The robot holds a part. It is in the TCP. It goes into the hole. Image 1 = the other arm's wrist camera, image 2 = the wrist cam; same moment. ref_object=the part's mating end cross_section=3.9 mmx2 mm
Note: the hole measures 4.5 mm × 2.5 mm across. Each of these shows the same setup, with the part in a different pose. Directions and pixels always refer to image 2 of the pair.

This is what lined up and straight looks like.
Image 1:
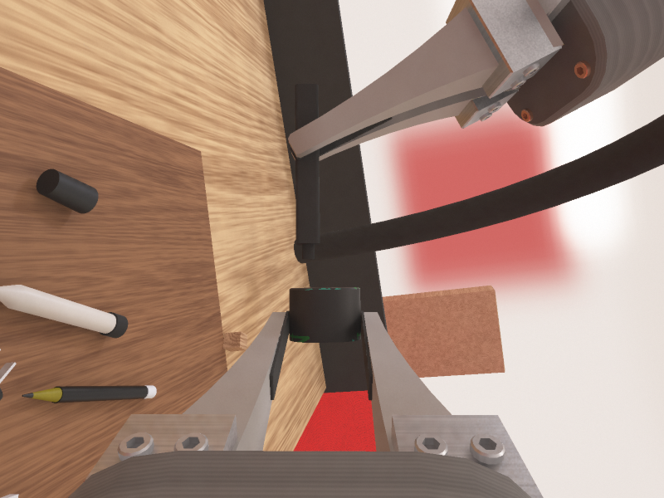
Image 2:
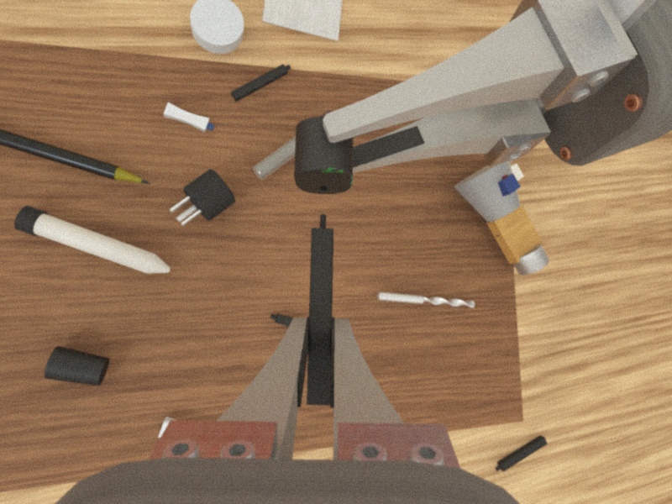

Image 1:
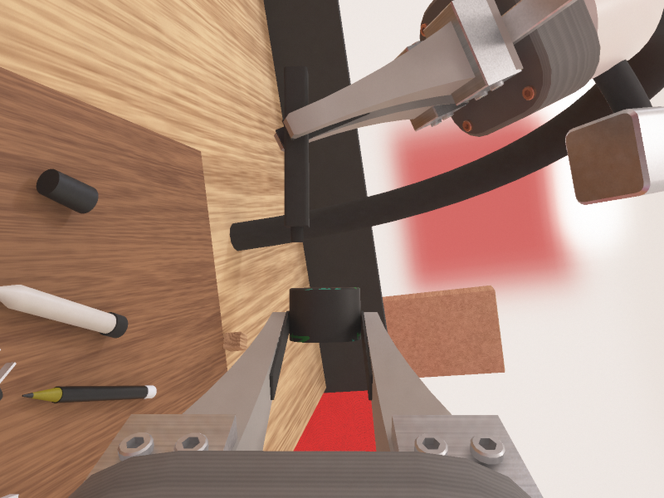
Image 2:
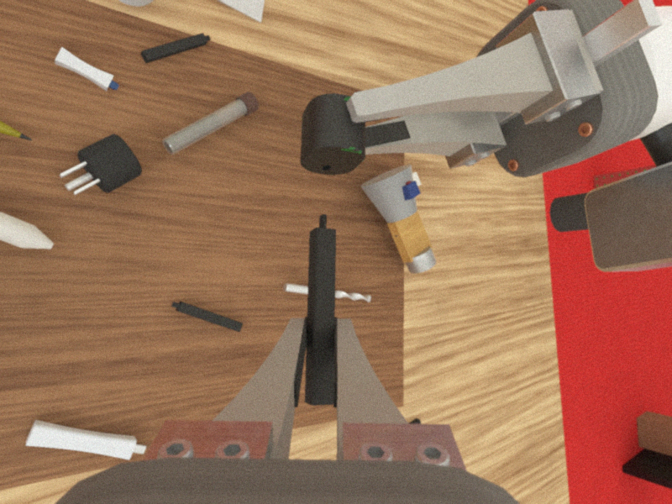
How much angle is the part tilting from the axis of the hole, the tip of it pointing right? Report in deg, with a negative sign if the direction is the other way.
0
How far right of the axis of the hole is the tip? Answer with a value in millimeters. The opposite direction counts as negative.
-0.7
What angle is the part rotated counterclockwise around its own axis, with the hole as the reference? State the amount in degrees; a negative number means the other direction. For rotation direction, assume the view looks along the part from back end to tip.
-3
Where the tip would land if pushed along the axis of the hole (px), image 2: [324, 171]
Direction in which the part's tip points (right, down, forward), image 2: [0.02, -0.98, 0.19]
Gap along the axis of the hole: 14.7 mm
